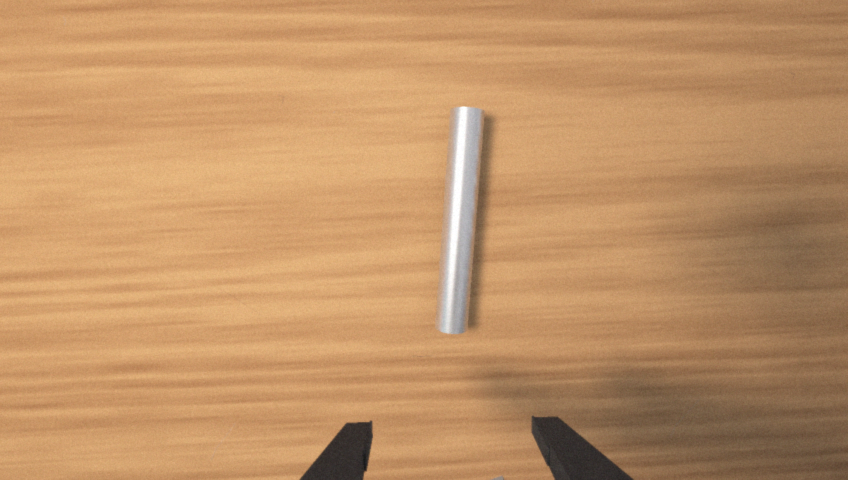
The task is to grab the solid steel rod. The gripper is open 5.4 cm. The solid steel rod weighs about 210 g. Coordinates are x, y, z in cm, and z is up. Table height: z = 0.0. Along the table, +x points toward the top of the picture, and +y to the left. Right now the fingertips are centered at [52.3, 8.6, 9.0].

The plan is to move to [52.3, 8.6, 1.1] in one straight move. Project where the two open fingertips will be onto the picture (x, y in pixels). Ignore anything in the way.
[388, 341] and [490, 339]

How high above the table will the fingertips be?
1.1 cm

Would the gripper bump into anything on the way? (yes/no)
no

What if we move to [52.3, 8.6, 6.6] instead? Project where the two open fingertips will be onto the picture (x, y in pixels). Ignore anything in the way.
[379, 392] and [514, 388]
